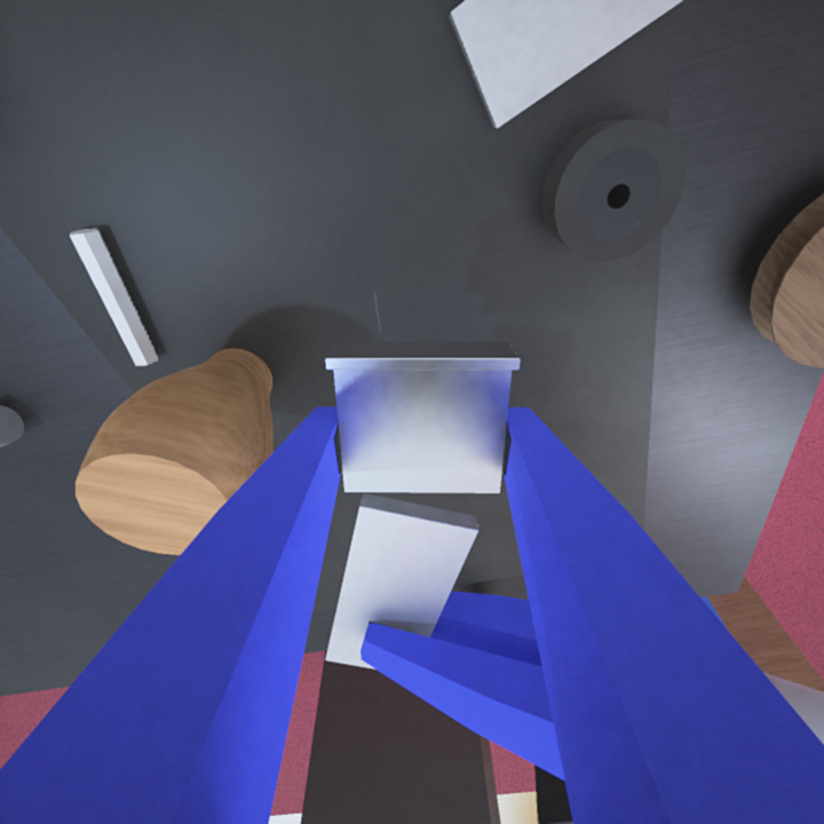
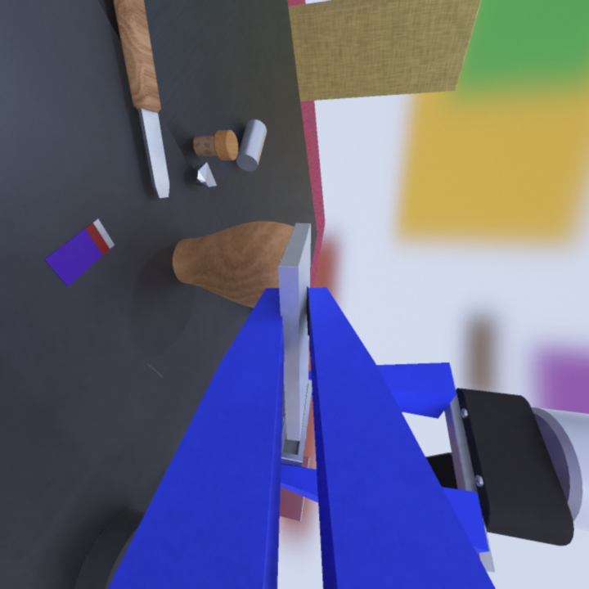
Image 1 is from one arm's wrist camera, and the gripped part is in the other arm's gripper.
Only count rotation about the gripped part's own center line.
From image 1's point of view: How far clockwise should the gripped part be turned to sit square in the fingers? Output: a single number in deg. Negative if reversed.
8
